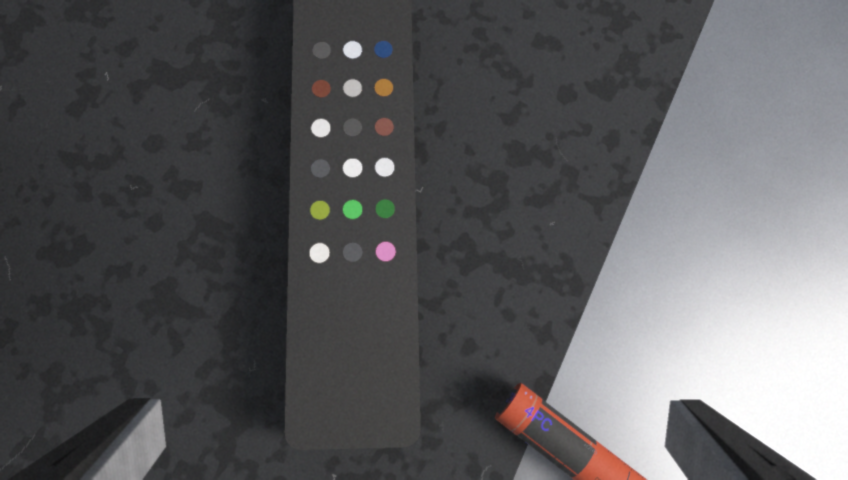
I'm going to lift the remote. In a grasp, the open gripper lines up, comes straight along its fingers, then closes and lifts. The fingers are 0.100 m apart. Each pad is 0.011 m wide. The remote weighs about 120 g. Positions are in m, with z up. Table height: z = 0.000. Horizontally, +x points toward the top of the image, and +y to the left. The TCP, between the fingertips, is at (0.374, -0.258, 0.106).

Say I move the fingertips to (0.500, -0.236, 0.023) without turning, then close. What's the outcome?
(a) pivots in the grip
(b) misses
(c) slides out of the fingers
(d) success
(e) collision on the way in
b

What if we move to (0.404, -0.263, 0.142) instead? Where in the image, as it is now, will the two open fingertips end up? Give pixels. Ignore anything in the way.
(112, 239) and (784, 242)
